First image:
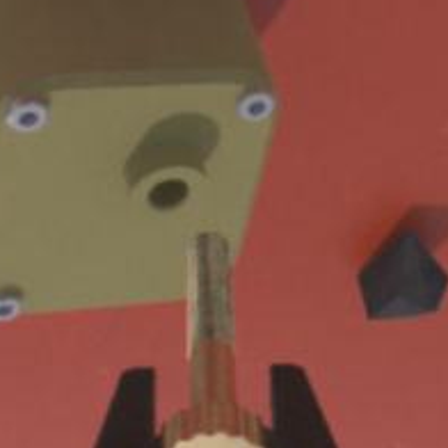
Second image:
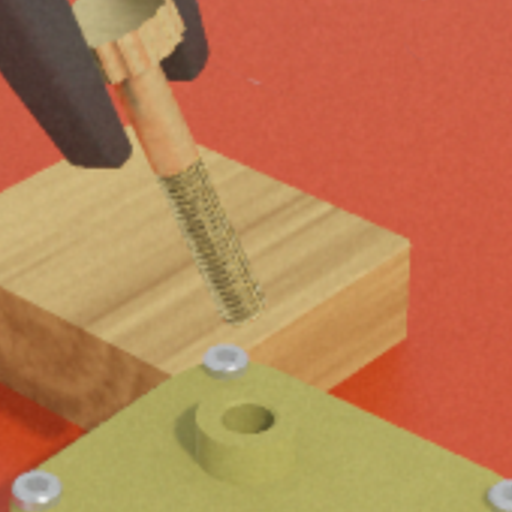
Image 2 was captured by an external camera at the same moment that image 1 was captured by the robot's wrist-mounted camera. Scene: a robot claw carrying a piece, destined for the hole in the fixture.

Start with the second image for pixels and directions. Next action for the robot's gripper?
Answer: Tilt the piece's rear end 21 degrees right, pivoting on its tip. Shift the piece 1 mm right and 4 mm to the near side. Then guide it straight in.
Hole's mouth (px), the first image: (169, 195)
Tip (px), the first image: (209, 246)
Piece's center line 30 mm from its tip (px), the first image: (213, 399)
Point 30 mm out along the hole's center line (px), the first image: (213, 372)
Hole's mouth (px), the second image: (248, 415)
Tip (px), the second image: (244, 311)
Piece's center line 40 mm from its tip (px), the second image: (118, 36)
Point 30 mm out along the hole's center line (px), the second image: (250, 203)
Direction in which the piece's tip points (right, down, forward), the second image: [0.33, 0.79, 0.52]
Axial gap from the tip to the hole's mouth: 12 mm
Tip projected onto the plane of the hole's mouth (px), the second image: (243, 395)
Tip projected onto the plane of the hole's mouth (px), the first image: (191, 180)
